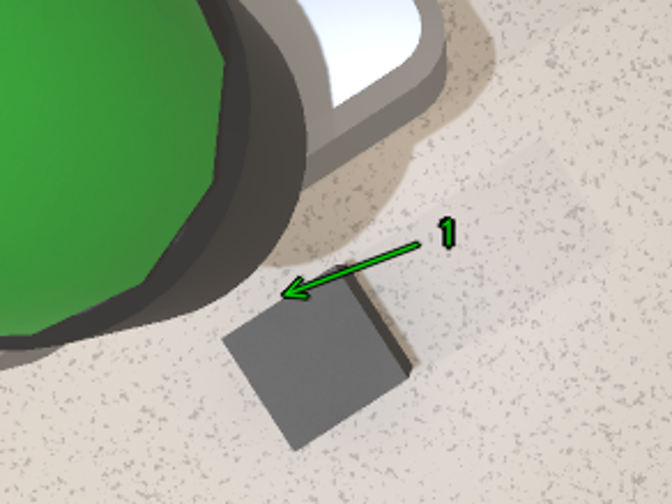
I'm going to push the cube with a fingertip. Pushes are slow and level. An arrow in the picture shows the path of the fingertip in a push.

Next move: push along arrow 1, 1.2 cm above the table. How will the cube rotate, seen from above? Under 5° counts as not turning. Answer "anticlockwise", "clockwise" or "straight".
anticlockwise
